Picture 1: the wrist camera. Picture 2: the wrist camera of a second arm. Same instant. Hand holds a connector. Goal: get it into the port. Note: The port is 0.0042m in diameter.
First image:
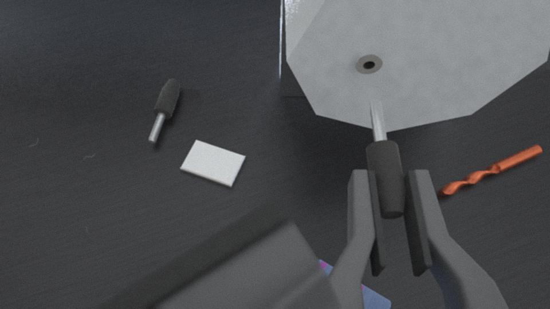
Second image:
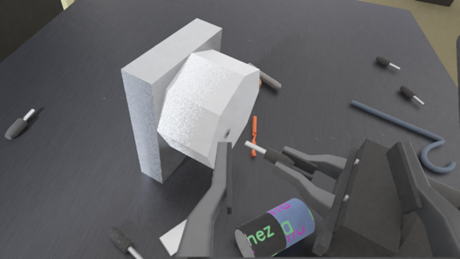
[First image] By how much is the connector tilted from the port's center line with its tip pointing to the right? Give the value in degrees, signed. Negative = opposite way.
0
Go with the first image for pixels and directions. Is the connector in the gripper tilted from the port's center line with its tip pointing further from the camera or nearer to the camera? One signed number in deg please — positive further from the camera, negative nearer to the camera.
0
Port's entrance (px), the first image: [369, 65]
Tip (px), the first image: [374, 102]
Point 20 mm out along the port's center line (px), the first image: [376, 111]
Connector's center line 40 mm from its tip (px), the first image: [391, 214]
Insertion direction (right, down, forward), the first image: [0.00, -0.86, 0.51]
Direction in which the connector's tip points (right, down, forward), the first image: [0.00, -0.86, 0.51]
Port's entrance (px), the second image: [227, 133]
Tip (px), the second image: [245, 142]
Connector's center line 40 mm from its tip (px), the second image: [292, 166]
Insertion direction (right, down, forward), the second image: [-0.87, -0.43, 0.24]
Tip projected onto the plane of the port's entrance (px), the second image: [227, 133]
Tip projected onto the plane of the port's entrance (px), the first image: [369, 65]
